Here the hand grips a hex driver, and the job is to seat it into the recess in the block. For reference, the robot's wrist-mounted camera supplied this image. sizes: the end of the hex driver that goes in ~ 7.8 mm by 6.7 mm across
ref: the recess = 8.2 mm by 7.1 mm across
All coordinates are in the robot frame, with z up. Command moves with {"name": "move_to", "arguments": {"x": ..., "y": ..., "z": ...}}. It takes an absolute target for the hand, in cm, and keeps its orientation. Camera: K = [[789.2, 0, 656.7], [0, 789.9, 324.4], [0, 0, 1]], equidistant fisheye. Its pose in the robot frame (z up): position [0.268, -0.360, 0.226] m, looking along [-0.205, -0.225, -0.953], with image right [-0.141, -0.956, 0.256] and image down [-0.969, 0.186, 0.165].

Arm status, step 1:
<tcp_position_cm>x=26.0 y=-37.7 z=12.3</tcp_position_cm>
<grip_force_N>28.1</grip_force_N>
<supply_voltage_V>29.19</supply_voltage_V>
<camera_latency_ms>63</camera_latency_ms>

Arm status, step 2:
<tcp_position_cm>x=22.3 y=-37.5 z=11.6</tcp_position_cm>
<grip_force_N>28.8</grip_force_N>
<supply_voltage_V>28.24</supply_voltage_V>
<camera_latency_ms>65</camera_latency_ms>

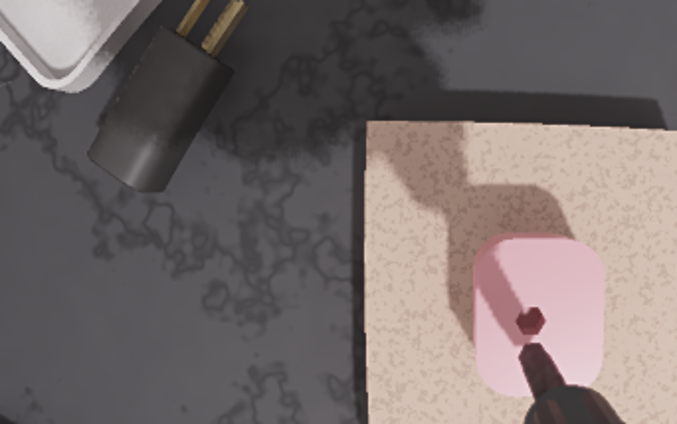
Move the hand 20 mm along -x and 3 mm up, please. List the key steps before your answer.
Now at x=22.3 y=-37.5 z=11.6
Move by x=-2.0 y=0.0 z=0.3
x: 22.3 - 2.0 = 20.3
y: -37.5 + 0.0 = -37.5
z: 11.6 + 0.3 = 11.9
Answer: {"name": "move_to", "arguments": {"x": 20.3, "y": -37.5, "z": 11.9}}

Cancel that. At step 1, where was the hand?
x=26.0 y=-37.7 z=12.3

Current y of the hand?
-37.5 cm

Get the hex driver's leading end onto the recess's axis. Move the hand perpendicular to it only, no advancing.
{"name": "move_to", "arguments": {"x": 23.0, "y": -37.7, "z": 11.6}}
